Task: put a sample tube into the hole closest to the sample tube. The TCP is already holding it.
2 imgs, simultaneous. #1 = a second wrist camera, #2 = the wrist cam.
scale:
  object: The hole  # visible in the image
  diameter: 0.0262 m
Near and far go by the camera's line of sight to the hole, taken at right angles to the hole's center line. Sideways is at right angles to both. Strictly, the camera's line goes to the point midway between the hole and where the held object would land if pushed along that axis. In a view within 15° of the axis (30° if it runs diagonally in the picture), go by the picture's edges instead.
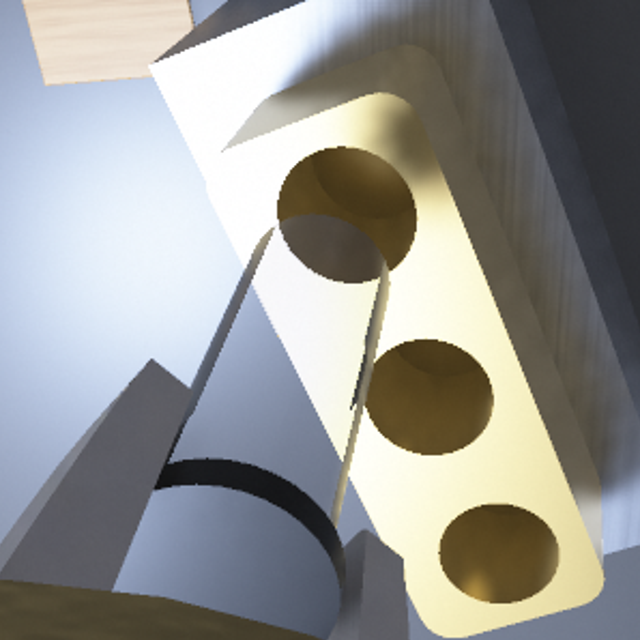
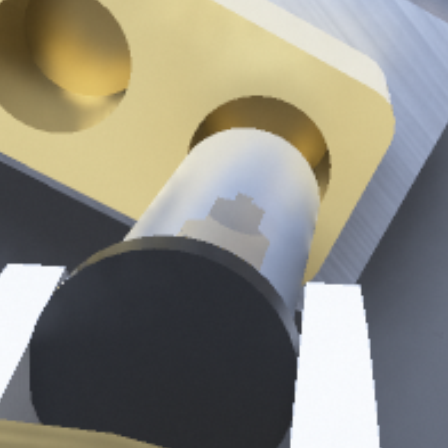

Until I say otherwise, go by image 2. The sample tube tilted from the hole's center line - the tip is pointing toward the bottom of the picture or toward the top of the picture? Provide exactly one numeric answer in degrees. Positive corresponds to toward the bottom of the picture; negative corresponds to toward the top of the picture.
1
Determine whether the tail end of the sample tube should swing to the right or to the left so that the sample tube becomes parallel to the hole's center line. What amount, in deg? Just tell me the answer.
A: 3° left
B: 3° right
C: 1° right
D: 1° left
B
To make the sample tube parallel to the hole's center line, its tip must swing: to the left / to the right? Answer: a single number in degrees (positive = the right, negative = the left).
-3
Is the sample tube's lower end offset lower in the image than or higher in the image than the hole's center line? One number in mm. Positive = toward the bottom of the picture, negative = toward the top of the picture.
-1.2
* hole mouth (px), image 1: (346, 217)
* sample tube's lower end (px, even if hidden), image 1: (320, 279)
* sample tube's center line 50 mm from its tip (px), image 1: (267, 435)
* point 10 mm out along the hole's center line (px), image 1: (338, 235)
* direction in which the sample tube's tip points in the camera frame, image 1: [0.03, -0.58, 0.82]
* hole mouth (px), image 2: (259, 166)
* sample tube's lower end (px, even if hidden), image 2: (247, 198)
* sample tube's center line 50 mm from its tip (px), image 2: (206, 287)
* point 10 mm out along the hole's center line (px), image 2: (256, 179)
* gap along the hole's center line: 27.7 mm
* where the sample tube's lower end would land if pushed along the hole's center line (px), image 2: (256, 160)
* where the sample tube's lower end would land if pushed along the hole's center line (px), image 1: (345, 223)
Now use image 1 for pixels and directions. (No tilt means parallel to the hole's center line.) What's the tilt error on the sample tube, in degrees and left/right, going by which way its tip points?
2° left
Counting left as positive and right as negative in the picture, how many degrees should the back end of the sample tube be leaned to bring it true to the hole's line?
2°
